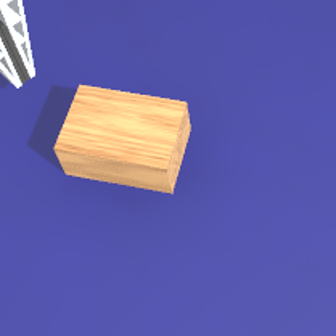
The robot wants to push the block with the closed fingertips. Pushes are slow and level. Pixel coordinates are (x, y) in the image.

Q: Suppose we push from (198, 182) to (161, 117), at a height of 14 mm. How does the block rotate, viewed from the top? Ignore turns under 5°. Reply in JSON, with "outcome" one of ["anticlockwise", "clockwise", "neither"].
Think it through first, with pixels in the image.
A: In the image, it goes mostly up.
The center of mass is at (125, 138).
The push's line passes right of the center of mass.
Pushing up, right of the center of mass, turns it counterclockwise.
Answer: {"outcome": "anticlockwise"}
